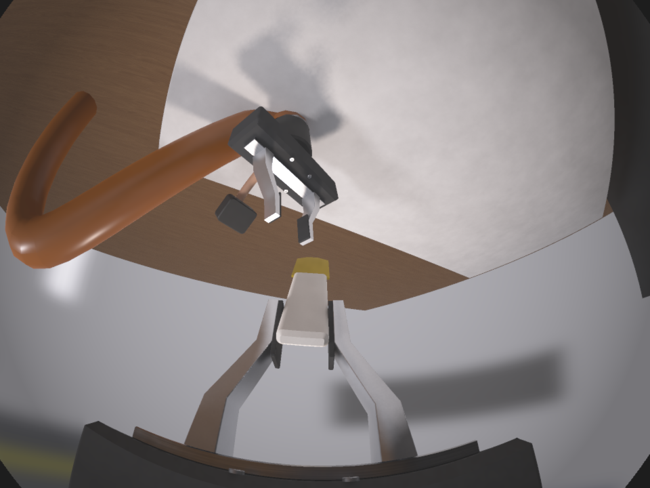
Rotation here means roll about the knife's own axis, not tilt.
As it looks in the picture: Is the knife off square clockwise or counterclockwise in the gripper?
Clockwise

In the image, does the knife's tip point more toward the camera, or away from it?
Away
